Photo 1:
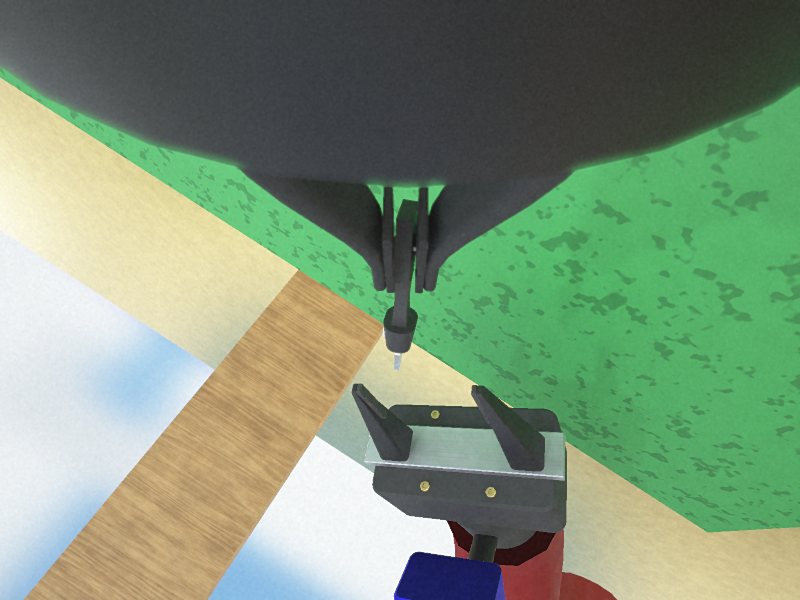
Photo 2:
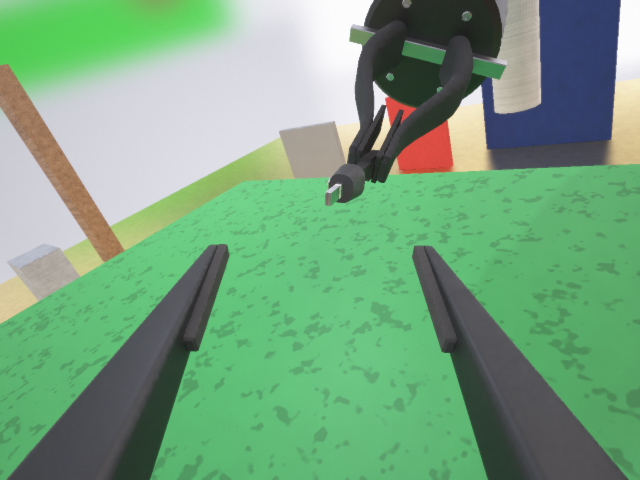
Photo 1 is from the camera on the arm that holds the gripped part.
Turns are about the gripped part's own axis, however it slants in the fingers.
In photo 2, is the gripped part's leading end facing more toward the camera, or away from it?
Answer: Toward
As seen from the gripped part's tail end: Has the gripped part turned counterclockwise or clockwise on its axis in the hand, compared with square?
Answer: Clockwise
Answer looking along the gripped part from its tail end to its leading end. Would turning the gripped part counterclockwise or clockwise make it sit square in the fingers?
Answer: Counterclockwise
